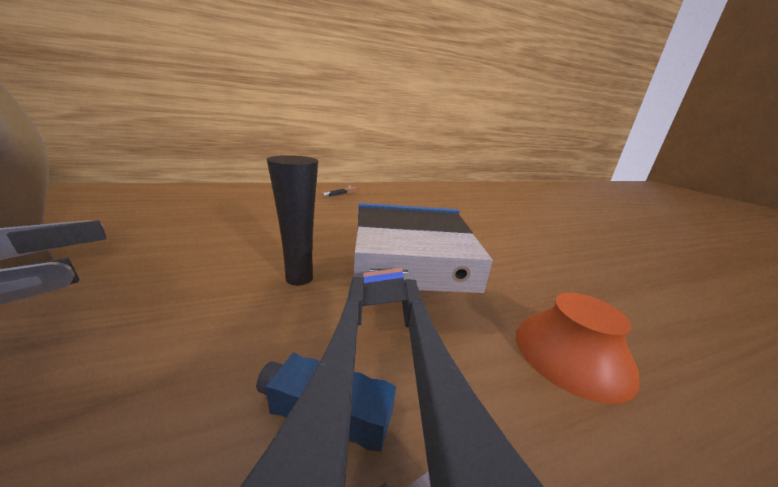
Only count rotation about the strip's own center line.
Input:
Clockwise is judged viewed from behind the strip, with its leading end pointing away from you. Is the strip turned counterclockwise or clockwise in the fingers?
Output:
counterclockwise
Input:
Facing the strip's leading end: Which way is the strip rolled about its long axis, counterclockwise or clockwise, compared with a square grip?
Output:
clockwise
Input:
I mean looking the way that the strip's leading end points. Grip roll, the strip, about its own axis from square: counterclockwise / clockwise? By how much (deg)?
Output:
12° counterclockwise
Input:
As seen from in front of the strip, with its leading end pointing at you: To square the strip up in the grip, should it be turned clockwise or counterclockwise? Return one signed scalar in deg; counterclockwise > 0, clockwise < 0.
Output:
12
